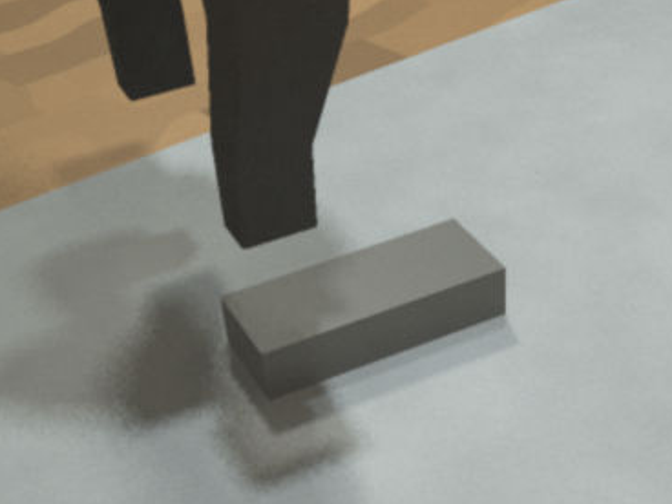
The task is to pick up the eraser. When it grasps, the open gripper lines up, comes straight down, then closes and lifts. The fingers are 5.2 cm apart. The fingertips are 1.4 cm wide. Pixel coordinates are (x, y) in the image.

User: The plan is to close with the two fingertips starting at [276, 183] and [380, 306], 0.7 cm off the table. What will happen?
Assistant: A finger hits the eraser on the way in.
